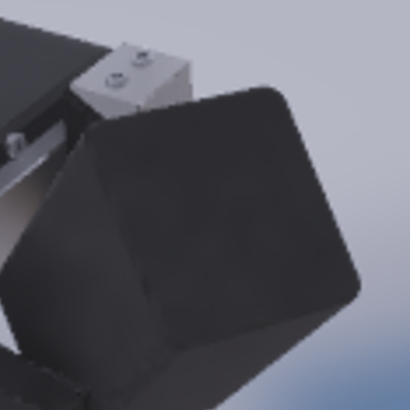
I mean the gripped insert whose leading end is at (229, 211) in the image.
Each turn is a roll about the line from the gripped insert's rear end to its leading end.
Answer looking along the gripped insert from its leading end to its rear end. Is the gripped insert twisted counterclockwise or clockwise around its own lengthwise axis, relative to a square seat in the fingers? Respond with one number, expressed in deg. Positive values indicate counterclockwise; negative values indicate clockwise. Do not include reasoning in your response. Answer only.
-24
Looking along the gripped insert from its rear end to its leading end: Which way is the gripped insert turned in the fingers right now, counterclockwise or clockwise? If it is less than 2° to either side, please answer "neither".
Counterclockwise
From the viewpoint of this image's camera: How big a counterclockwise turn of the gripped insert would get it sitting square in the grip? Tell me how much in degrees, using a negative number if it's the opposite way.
24
